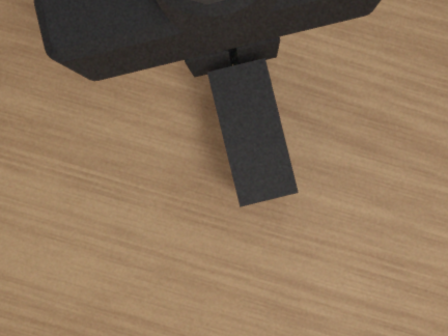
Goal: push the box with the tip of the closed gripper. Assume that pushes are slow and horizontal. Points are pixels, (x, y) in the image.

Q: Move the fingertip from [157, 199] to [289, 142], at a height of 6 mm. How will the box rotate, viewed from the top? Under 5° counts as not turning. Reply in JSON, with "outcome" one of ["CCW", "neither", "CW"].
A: {"outcome": "CCW"}
